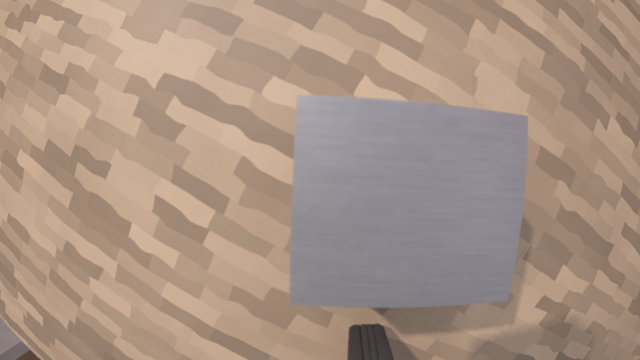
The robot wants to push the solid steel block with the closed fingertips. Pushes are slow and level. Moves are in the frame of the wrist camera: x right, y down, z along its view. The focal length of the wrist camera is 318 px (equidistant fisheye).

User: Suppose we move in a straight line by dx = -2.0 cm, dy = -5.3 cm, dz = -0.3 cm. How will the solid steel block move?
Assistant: It slides, and turns clockwise by about 25° (seen from above).
